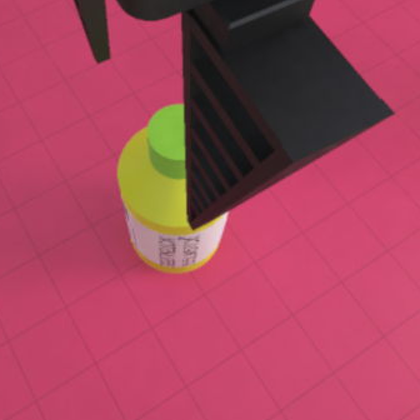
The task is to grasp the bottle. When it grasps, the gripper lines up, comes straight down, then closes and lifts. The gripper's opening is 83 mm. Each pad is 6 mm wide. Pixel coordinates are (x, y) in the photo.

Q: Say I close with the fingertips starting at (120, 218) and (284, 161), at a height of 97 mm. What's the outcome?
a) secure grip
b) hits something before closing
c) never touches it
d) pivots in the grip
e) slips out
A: e
